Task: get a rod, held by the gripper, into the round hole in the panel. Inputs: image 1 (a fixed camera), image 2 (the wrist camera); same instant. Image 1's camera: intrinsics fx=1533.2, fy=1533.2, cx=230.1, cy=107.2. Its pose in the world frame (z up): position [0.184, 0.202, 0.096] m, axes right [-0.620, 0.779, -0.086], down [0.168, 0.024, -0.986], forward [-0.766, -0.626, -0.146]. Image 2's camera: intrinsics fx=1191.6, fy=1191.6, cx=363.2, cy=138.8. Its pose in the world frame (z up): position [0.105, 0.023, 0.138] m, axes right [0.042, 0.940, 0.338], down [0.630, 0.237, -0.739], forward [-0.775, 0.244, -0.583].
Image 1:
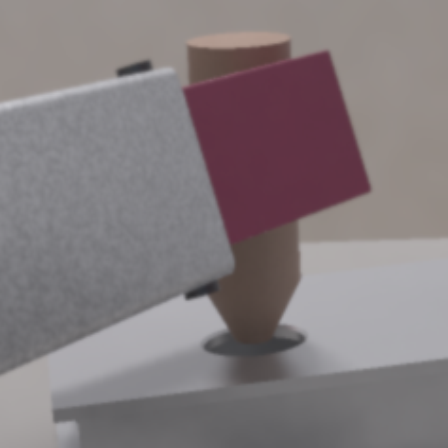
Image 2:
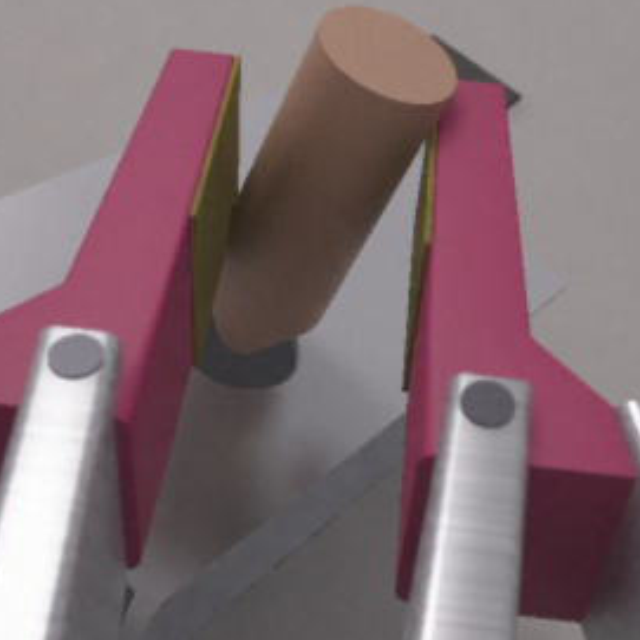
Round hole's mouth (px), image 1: [254, 339]
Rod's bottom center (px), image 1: [253, 337]
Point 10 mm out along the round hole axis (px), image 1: [248, 279]
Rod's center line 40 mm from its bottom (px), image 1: [241, 93]
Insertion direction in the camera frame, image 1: [0.09, 0.99, 0.15]
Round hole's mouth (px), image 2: [240, 336]
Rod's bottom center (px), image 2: [240, 335]
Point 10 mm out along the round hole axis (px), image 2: [262, 285]
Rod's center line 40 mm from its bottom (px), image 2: [358, 110]
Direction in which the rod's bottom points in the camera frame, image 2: [-0.39, 0.72, 0.58]
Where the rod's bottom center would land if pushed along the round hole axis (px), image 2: [239, 336]
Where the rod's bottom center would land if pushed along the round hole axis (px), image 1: [253, 339]
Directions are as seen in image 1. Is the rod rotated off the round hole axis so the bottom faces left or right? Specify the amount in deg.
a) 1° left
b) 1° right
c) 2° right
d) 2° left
d
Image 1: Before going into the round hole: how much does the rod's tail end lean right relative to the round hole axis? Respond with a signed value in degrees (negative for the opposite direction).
2
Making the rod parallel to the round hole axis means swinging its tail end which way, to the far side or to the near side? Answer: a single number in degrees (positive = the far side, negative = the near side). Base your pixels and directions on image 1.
2
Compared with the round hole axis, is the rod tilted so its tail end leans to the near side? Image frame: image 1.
Yes
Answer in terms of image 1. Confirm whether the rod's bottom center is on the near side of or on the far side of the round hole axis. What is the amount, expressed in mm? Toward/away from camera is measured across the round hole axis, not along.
0 mm
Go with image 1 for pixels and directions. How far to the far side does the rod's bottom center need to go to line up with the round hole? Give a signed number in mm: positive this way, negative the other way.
0
